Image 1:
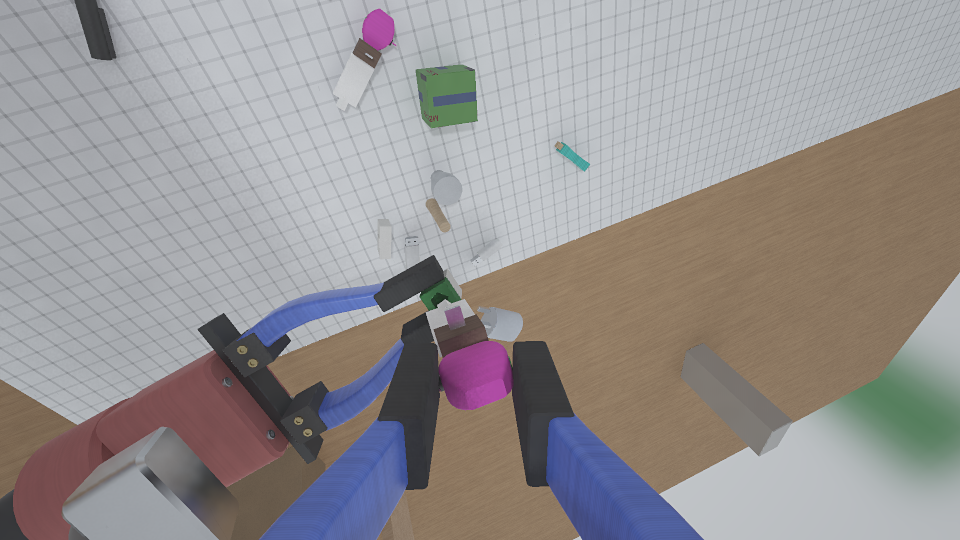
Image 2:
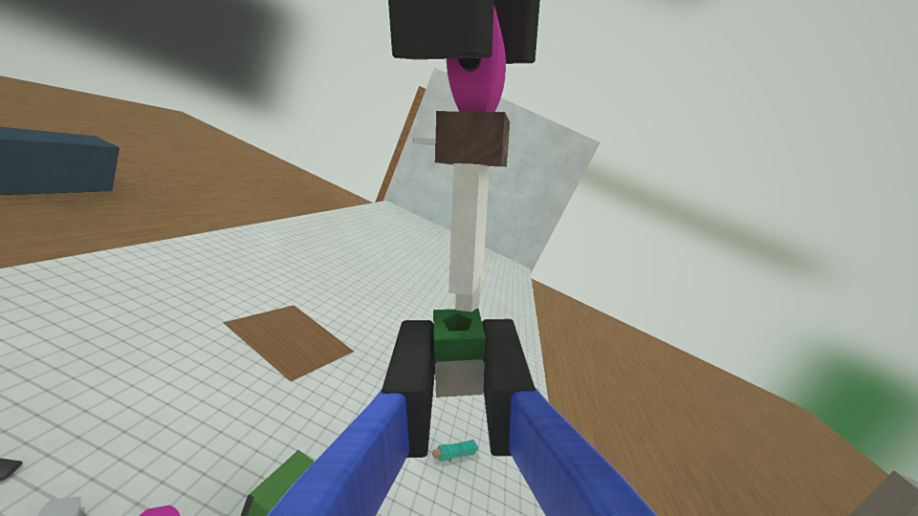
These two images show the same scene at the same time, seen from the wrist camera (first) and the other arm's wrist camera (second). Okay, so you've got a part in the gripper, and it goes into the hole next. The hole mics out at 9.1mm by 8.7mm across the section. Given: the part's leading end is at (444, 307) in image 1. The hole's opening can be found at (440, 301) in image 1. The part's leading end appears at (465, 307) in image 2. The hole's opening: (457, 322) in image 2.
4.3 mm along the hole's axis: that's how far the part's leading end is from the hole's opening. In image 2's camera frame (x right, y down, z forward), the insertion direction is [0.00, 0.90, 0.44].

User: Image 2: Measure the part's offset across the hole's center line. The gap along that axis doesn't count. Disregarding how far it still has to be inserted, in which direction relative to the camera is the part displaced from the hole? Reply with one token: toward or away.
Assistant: away
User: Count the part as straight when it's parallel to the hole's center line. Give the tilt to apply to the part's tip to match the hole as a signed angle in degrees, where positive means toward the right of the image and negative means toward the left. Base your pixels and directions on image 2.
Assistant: +2°
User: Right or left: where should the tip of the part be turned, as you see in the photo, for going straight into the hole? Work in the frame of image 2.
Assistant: right
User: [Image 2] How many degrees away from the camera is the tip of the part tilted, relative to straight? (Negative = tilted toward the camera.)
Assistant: -13°
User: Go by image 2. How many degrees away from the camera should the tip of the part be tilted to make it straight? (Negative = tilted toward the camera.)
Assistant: 13°
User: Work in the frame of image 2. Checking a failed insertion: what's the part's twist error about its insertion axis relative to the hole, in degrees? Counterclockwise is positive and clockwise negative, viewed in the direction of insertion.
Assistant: -17°
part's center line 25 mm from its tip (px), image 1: (453, 325)
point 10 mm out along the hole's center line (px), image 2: (457, 294)
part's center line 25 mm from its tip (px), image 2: (469, 225)
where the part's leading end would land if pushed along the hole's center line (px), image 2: (465, 318)
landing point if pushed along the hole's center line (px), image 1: (445, 303)
